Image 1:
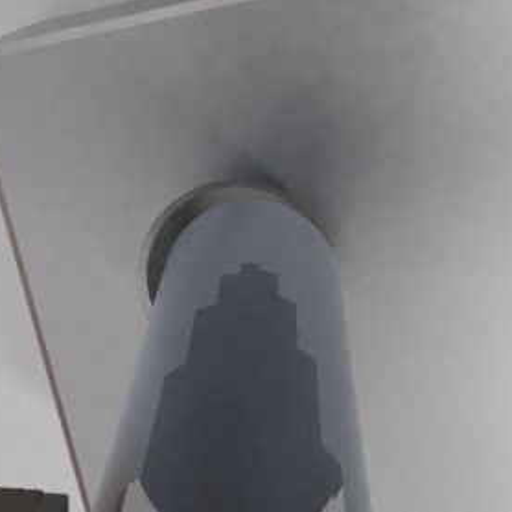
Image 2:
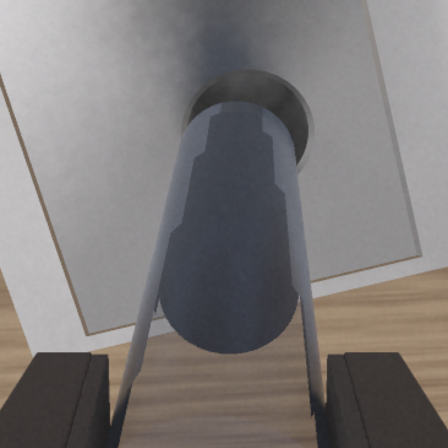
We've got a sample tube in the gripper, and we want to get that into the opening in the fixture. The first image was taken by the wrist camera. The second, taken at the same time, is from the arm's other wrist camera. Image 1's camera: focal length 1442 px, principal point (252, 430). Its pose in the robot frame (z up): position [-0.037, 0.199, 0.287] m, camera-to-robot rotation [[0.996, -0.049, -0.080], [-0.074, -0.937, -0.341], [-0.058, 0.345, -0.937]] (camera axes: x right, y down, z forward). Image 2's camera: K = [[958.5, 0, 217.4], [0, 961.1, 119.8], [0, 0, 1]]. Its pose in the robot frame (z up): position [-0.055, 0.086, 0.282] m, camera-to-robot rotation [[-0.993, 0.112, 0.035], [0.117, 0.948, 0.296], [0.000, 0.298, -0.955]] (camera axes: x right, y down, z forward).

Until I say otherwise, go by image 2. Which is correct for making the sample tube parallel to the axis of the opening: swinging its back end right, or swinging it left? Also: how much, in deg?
Right, 2°
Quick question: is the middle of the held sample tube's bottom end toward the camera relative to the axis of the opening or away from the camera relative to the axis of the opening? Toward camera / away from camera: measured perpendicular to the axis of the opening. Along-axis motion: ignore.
Away
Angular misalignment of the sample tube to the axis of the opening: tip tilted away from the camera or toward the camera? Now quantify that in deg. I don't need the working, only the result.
Away, 1°
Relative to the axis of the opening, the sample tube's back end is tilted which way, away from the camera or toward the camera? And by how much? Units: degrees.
Toward, 1°
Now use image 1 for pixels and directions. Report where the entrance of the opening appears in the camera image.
(236, 280)
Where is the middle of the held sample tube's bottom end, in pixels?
(251, 284)
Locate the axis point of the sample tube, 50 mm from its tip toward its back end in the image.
(241, 413)
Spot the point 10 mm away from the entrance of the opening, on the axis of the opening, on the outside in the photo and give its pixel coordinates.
(231, 298)
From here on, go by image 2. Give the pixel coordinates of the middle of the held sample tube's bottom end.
(236, 155)
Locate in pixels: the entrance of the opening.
(247, 134)
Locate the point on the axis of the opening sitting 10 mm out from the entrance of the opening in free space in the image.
(249, 149)
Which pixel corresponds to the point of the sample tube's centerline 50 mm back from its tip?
(230, 260)
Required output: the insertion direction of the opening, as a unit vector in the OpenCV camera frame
[0.00, -0.30, 0.95]
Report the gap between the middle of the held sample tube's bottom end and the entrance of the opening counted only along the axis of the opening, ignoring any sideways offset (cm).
0.9 cm
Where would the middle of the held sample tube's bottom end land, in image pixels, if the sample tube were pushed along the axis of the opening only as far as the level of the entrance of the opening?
(235, 142)
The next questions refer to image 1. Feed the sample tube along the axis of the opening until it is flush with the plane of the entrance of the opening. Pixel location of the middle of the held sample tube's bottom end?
(255, 269)
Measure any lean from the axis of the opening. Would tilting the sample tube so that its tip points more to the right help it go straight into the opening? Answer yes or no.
yes
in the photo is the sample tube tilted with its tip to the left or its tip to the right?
left
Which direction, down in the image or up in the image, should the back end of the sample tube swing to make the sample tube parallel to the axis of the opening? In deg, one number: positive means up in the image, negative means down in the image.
1
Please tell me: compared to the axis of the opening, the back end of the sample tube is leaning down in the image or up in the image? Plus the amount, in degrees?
Down, 1°
